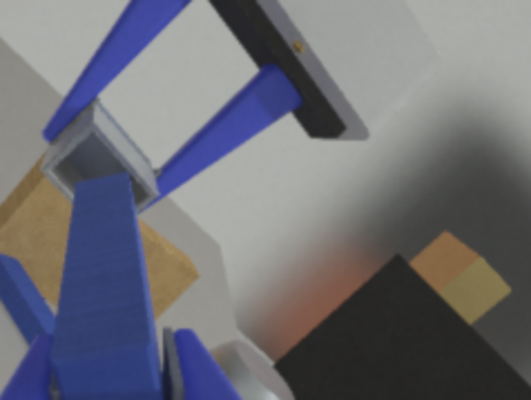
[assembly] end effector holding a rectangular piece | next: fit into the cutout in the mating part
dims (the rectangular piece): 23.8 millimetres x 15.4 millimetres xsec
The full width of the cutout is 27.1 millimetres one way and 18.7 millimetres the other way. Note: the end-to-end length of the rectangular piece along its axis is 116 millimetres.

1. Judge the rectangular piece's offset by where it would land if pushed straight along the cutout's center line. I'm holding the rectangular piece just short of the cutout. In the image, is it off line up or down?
down
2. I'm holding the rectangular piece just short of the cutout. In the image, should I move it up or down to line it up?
up
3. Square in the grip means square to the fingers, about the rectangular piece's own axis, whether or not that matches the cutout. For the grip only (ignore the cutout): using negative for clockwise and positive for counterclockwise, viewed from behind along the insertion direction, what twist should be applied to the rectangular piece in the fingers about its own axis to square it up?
-9.8°
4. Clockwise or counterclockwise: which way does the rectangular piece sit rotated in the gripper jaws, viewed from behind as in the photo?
Counterclockwise
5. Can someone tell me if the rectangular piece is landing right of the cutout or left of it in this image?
It's landing right of it.
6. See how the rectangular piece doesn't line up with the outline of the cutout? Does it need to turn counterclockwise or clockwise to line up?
counterclockwise
